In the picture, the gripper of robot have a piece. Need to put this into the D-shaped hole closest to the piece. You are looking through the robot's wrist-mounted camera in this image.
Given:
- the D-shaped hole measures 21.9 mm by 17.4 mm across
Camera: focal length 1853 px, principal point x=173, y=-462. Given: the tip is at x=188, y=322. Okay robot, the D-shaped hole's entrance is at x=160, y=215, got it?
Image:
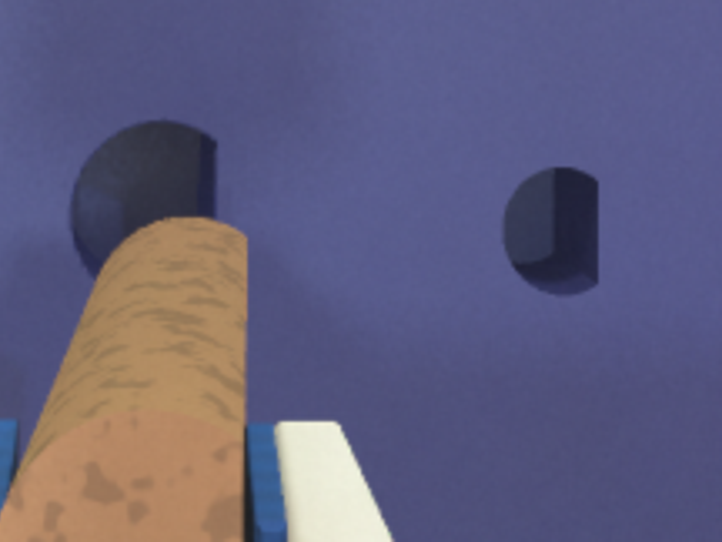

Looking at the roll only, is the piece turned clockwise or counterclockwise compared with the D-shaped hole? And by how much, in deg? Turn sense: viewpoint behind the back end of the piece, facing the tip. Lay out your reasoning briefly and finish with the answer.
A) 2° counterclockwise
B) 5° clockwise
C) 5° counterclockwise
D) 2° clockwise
Across its tip, its midline runs from x=110, y=320 to x=268, y=325
Matched to the D-shaped hole, that would run from x=110, y=317 to x=268, y=327
So it's rolled about 2° counterclockwise
Final answer: A
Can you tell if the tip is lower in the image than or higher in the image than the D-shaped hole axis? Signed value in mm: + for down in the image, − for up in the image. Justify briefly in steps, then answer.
Tip at x=188, y=322, D-shaped hole at x=160, y=215
Gap along the axis ≈ 37.6 mm
Pushed straight in, it lands at x=159, y=248
Its miss has a component of 33.4 px down in the image
Scale that way ≈ 8.61 px/mm
Offset = 33.4 / 8.61 = 3.9 mm
Final answer: 3.9
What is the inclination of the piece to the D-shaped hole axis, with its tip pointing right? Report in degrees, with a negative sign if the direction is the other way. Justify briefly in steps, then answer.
Tip at x=188, y=322
50 mm back along its center line: x=165, y=472
If it were straight, that would be at x=252, y=481
The difference has a component of 86.1 px left
At about 13.17 px/mm, that's 86.1 / 13.17 = 6.5 mm
Its back end leans asin(6.5 / 50) = 7° that way, so its tip points right
Final answer: 7
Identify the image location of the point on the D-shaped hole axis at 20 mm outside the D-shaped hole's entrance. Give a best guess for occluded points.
x=175, y=248
